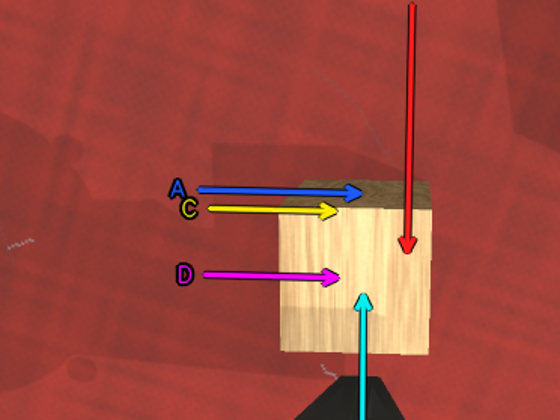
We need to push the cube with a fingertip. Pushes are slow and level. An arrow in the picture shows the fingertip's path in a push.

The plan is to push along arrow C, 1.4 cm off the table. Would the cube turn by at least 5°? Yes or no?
Yes

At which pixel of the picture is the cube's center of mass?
(361, 258)

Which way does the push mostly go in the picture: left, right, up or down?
right

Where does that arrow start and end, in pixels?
From (210, 208) to (334, 211)
